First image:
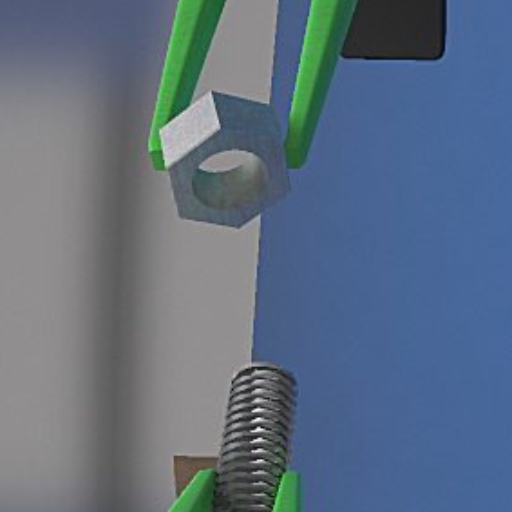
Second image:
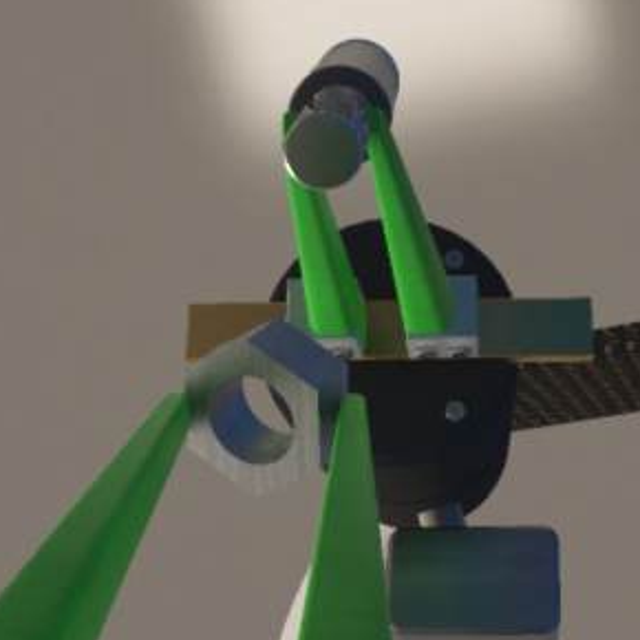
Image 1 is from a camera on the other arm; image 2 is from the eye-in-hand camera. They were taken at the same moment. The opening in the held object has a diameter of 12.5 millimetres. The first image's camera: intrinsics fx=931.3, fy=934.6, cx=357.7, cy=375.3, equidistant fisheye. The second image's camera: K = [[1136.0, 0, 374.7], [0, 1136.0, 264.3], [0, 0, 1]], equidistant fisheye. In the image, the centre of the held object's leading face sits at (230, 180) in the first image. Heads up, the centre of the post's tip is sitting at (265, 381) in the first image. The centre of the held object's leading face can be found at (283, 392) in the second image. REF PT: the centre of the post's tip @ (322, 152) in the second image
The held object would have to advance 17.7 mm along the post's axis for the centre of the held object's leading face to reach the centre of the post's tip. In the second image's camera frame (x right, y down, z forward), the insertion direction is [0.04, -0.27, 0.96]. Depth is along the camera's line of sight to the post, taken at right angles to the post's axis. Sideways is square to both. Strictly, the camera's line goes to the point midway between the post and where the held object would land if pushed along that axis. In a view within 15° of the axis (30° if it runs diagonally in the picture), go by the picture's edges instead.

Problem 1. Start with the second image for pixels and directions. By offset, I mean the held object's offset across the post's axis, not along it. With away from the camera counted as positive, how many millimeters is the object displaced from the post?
29.5 mm

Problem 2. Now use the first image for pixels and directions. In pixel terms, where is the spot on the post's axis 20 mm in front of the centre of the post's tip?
(279, 294)

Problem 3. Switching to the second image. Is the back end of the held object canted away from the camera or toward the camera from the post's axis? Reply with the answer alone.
away

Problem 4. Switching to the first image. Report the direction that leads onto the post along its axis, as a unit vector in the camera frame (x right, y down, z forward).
[-0.06, 0.80, -0.60]

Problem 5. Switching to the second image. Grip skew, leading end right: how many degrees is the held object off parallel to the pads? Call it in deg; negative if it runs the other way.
18

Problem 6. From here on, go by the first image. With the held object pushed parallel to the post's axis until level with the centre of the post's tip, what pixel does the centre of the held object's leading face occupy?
(211, 259)

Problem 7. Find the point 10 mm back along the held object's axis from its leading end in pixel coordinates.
(220, 143)

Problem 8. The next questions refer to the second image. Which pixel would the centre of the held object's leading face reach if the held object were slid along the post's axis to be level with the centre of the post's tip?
(297, 347)

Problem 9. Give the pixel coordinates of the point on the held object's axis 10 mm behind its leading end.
(251, 420)

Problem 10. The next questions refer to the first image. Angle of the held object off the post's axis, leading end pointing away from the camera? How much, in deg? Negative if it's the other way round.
-4

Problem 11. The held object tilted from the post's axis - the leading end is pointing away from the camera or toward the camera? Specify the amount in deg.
toward, 4°
